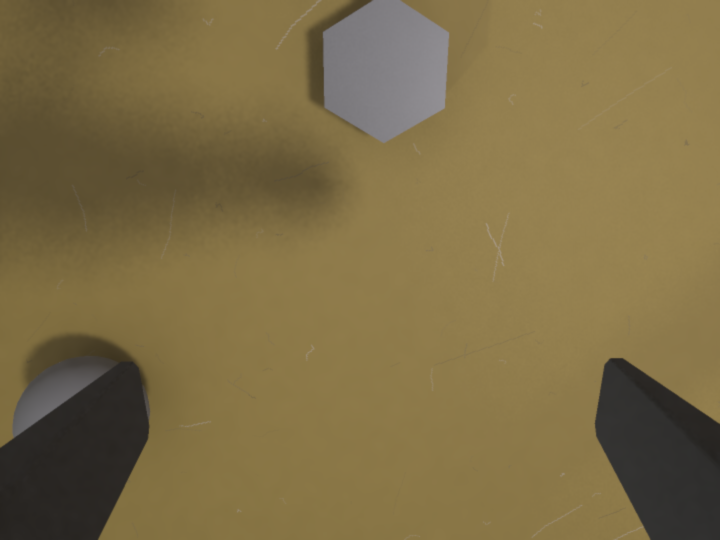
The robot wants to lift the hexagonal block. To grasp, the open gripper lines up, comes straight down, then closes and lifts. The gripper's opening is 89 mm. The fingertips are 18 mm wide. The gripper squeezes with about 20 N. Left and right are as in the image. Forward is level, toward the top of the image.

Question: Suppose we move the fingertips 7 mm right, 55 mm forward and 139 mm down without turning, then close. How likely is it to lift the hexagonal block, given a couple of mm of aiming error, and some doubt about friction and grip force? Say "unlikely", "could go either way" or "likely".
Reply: likely

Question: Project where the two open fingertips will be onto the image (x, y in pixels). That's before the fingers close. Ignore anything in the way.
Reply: [275, 78] and [500, 74]

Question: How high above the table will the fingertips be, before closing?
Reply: 11 mm
